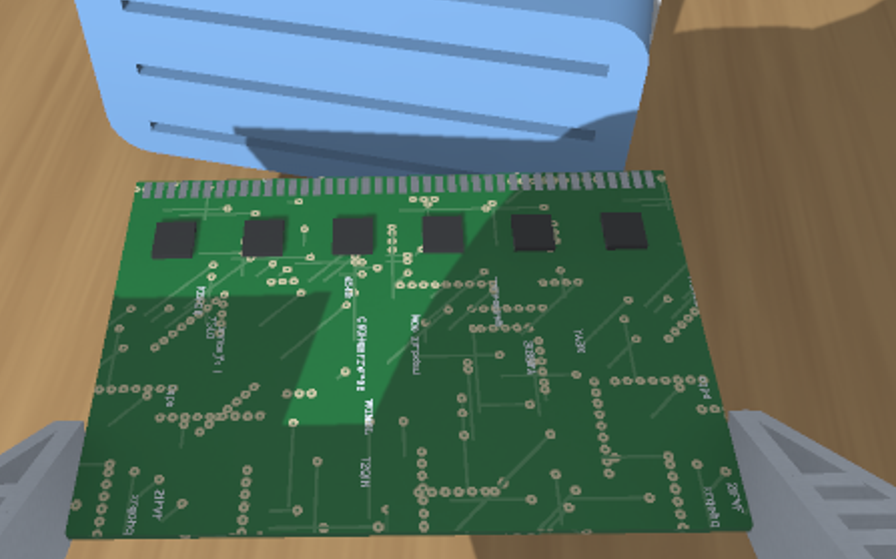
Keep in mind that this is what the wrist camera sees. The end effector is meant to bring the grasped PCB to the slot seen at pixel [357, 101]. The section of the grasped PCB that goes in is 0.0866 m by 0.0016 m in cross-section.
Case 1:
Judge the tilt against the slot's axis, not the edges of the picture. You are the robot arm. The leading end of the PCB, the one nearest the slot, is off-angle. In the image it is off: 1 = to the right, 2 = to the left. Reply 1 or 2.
2

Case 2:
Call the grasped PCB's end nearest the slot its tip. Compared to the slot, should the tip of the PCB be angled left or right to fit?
Right.

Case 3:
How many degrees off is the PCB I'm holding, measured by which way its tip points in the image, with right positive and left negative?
-13.0°

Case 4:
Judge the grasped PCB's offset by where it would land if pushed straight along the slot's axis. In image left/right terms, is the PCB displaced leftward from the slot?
No

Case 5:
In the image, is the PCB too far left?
No

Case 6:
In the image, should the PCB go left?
Yes

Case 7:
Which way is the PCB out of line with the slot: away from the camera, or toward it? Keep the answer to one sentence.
It is out of line toward the camera.
